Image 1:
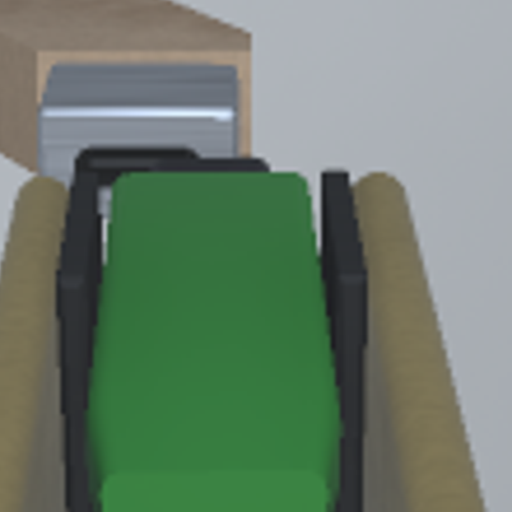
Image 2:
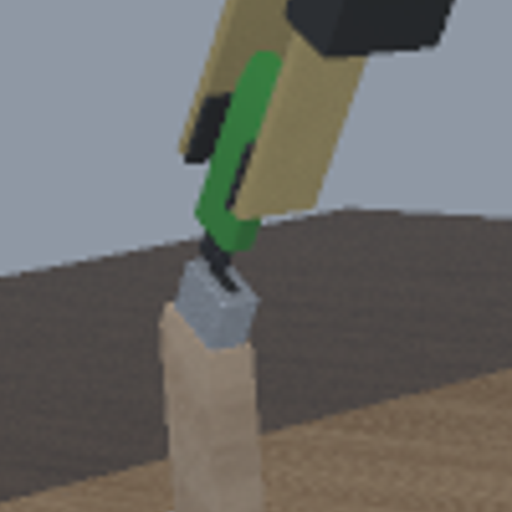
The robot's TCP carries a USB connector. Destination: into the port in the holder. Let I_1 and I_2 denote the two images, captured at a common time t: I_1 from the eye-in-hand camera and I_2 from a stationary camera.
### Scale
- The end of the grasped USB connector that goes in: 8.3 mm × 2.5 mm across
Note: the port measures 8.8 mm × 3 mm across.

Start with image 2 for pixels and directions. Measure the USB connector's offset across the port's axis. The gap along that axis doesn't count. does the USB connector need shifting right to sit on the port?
yes
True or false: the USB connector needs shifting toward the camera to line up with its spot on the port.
True
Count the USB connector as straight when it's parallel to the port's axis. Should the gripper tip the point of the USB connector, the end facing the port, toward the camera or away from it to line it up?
Away from it
